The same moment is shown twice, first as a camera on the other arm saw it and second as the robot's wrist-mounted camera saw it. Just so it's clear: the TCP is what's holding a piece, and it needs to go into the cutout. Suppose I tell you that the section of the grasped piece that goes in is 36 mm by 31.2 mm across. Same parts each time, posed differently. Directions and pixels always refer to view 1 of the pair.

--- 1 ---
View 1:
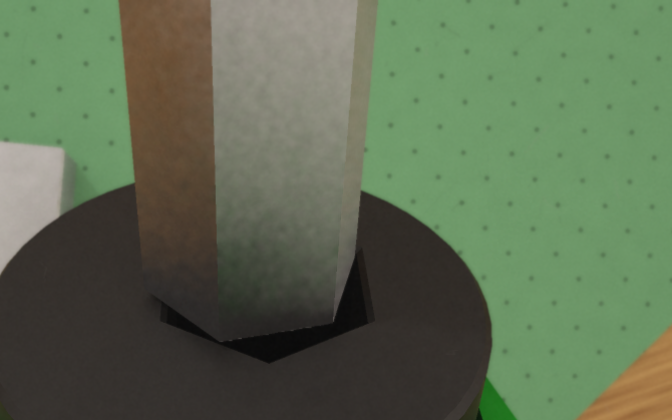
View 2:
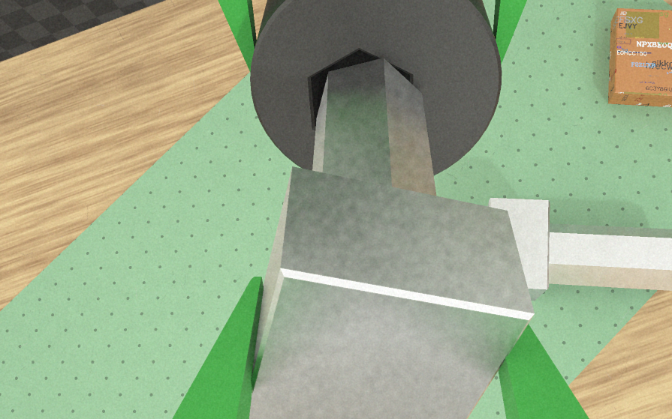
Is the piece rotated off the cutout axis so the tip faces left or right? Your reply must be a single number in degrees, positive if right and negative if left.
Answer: 0.4
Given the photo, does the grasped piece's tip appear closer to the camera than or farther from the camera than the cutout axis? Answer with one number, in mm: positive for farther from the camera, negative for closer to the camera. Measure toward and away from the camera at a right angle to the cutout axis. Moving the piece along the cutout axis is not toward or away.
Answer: 0.0
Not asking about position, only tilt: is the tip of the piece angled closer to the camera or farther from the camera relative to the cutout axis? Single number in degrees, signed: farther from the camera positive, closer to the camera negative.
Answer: -0.4

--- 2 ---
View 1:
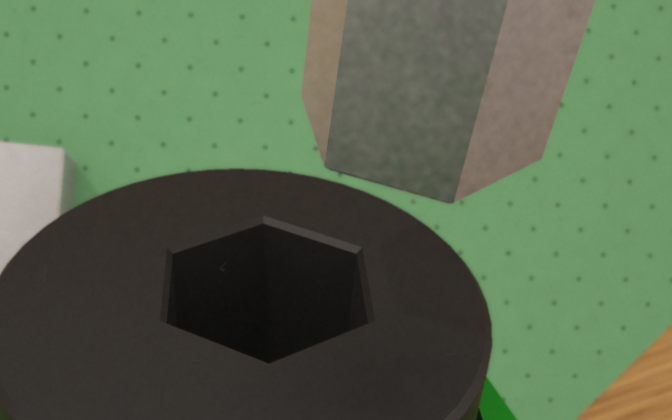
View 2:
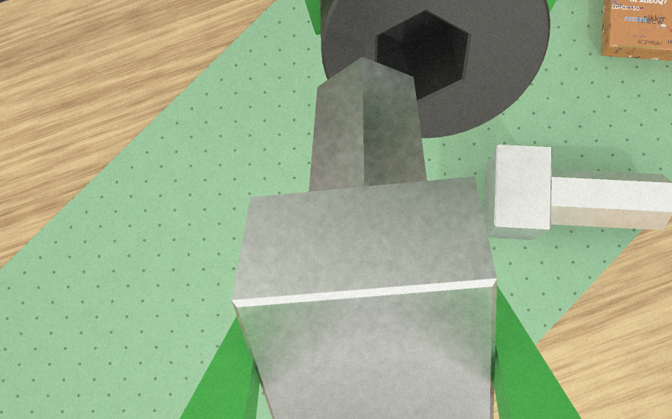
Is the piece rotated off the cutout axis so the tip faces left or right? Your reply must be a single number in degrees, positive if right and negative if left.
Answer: -3.4
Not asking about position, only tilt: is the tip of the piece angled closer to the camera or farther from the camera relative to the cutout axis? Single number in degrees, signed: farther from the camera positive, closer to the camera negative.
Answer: 4.1

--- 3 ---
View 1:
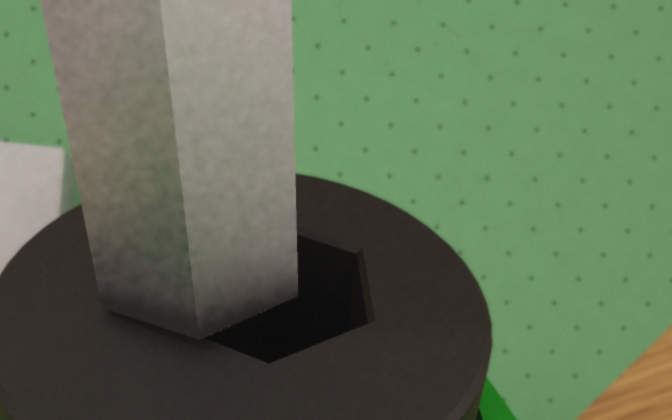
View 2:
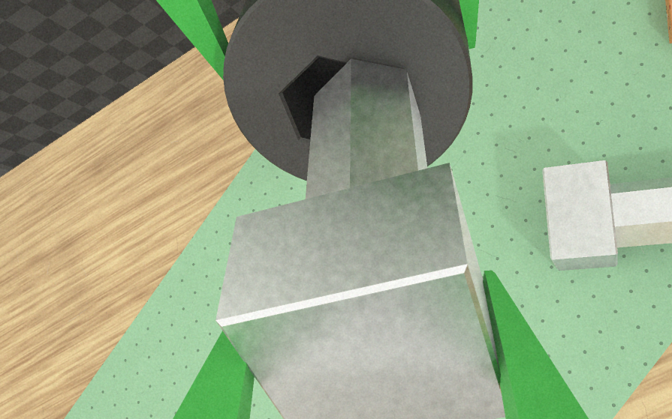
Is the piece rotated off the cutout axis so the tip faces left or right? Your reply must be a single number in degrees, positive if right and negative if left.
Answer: 3.5
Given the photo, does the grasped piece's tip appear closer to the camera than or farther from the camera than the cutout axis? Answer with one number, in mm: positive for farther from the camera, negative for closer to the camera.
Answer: 0.8
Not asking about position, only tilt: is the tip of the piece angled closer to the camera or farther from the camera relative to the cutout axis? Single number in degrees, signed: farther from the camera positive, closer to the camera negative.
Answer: -0.1

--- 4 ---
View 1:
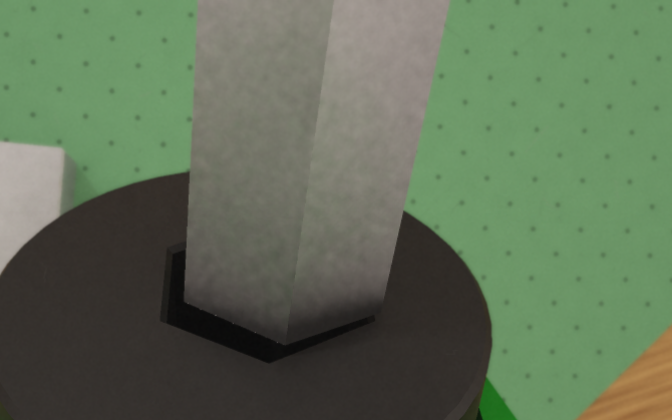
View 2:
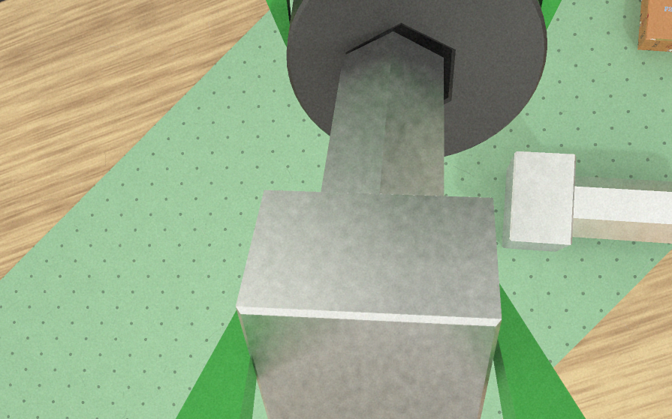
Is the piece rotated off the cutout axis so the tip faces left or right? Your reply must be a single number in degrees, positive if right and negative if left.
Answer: -4.1
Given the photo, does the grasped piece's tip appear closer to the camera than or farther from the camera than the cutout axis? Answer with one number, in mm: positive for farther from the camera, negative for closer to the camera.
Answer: -0.4
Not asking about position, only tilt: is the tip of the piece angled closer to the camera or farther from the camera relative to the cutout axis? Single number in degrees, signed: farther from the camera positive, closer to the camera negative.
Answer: -0.8

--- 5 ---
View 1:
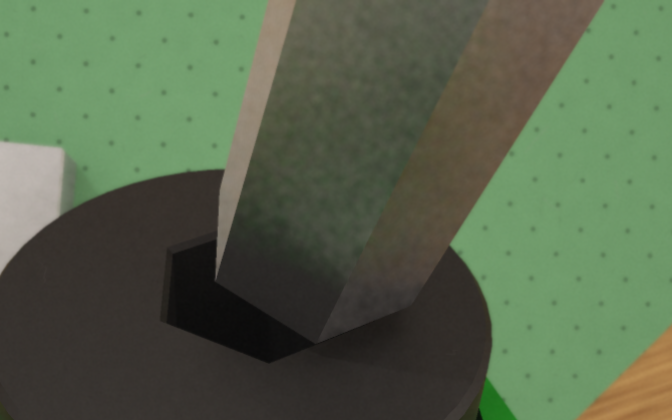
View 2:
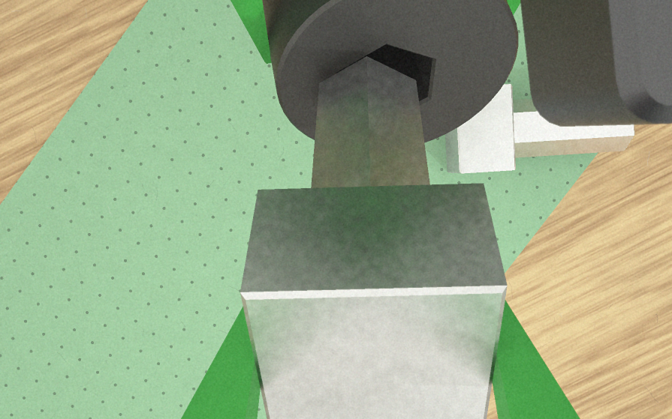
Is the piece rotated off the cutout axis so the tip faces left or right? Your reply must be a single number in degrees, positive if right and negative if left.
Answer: -11.4
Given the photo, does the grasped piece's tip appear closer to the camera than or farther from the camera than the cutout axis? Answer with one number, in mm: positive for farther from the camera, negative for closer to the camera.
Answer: -0.6
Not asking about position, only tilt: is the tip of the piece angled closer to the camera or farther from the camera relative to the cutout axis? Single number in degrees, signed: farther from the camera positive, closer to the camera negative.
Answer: 17.1

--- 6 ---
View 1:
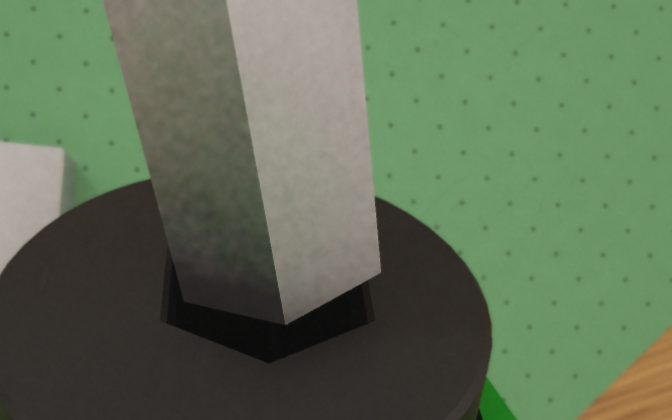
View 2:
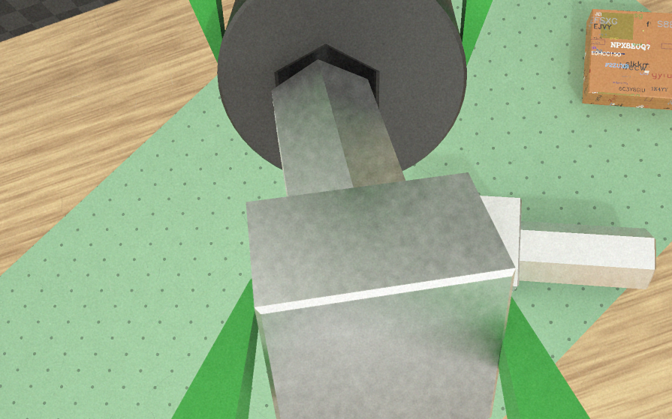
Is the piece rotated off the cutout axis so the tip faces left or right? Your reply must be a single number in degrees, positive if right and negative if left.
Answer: 9.7
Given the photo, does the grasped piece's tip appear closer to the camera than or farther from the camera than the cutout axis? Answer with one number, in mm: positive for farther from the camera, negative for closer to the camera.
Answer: 0.8
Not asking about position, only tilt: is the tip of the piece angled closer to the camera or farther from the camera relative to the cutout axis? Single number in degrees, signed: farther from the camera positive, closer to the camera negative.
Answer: 0.6
